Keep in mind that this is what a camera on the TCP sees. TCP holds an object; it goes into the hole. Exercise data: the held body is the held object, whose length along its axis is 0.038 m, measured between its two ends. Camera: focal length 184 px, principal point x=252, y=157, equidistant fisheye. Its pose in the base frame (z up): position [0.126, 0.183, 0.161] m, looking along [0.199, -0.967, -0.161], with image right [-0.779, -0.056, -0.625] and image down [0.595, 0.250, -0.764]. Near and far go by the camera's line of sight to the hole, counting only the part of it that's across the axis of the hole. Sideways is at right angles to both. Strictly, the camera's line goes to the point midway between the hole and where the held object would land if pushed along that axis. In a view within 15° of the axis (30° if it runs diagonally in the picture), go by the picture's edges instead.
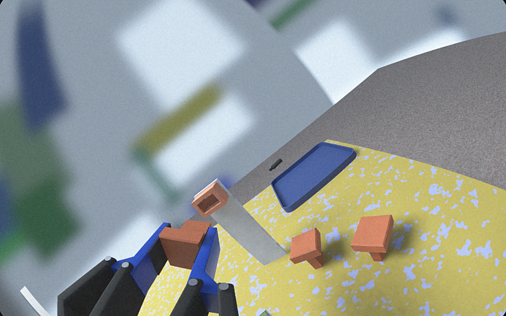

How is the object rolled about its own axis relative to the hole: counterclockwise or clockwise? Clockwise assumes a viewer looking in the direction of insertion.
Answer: clockwise
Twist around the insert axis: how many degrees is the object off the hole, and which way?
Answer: 38°, clockwise
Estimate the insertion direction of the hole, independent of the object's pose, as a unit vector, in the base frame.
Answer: [0.00, -1.00, 0.00]
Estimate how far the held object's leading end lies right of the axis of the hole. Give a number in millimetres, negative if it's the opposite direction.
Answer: +3
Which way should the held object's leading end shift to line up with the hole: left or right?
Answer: left
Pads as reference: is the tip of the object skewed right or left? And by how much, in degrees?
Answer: right, 2 degrees
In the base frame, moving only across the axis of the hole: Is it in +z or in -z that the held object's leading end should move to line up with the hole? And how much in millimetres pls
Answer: 0 mm
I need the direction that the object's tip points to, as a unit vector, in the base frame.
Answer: [-0.04, -1.00, 0.00]
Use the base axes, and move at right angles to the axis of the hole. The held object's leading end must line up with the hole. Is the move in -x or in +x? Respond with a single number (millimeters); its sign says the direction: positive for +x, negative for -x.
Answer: +7
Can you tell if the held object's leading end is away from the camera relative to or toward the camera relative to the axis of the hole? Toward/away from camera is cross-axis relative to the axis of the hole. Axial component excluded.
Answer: toward
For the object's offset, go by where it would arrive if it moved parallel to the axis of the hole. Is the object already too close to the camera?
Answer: Yes
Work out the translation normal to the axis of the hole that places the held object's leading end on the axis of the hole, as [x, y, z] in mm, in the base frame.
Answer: [6.8, 0.0, 0.4]
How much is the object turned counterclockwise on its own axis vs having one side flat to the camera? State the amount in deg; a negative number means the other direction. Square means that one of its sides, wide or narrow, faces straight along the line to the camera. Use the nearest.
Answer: +32
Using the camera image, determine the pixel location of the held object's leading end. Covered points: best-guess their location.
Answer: x=199, y=225
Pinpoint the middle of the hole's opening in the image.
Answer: x=208, y=203
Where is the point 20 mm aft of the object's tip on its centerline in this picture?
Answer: x=191, y=240
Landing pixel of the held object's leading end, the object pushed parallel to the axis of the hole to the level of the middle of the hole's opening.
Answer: x=212, y=200
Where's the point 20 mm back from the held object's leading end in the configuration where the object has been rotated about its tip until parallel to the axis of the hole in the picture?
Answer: x=191, y=239
